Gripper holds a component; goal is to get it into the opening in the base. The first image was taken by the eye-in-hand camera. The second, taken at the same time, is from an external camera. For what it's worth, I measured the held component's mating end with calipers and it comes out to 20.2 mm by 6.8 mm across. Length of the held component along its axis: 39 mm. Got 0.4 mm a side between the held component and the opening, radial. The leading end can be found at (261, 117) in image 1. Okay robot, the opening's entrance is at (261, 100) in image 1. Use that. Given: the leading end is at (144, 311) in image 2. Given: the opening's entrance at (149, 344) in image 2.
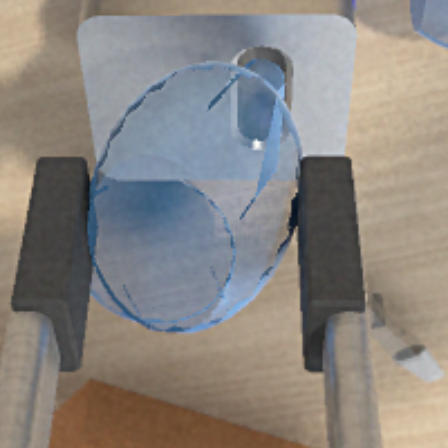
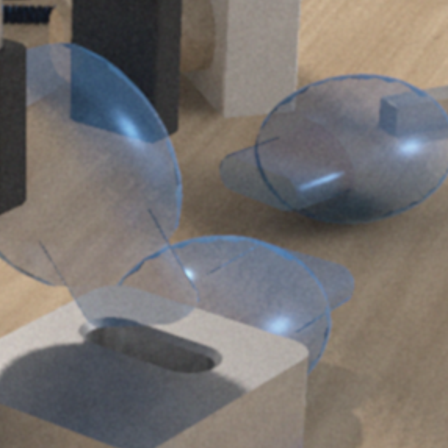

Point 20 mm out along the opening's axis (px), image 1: (263, 199)
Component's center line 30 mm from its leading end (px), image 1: (186, 210)
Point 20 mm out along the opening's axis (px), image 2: (153, 213)
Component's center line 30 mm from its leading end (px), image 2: (42, 140)
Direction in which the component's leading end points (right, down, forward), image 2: [0.51, 0.76, 0.42]
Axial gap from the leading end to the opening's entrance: 4.8 mm
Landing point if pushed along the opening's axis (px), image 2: (143, 342)
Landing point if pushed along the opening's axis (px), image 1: (261, 95)
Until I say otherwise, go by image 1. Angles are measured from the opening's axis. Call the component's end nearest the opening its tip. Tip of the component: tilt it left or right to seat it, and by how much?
Left by 19°
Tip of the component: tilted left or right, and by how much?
Right by 19°
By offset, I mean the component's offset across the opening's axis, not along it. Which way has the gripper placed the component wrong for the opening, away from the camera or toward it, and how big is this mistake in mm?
Toward the camera, 1.0 mm.
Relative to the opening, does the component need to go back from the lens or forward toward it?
Back from the lens, 1.0 mm.
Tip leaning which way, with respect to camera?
Away from the camera.
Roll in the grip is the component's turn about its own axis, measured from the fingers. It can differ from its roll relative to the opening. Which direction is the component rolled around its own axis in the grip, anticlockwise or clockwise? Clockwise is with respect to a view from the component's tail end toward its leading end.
Clockwise
